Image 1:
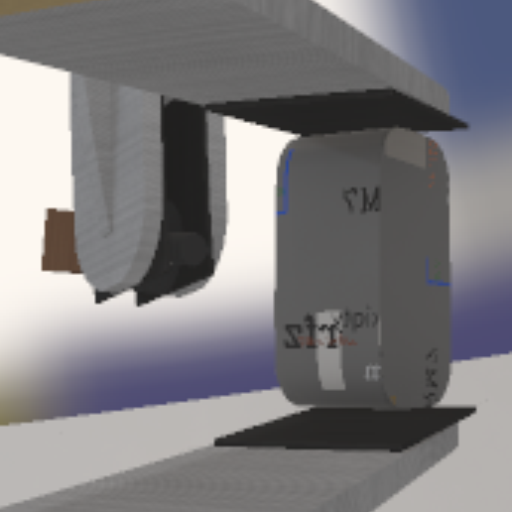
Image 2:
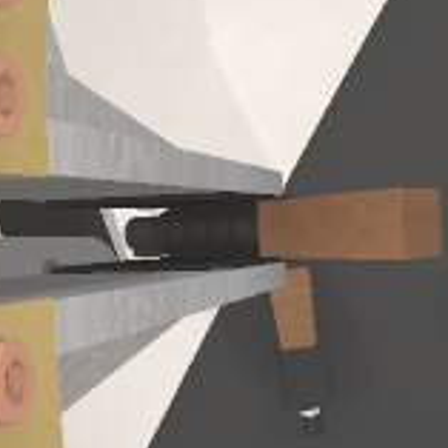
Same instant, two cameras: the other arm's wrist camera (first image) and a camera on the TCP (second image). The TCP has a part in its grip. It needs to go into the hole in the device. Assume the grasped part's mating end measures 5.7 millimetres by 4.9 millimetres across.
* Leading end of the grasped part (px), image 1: x=194, y=249
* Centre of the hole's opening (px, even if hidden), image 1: x=300, y=270
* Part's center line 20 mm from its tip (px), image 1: x=129, y=245
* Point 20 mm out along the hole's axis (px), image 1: x=188, y=274
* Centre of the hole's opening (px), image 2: x=54, y=274
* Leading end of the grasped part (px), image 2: x=134, y=234
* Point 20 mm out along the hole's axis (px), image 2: x=153, y=230
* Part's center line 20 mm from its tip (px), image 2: x=249, y=229
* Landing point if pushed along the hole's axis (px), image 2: x=39, y=276
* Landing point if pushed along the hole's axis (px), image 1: x=301, y=243

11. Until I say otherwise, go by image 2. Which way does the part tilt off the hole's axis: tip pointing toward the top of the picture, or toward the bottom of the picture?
Up

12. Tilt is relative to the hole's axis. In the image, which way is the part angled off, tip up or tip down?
Tip up

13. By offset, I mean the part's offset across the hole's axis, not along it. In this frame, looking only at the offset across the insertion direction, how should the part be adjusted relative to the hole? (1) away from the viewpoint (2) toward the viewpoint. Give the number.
1

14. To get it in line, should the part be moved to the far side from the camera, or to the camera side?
To the far side from the camera, 4 mm.

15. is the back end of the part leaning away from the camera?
no
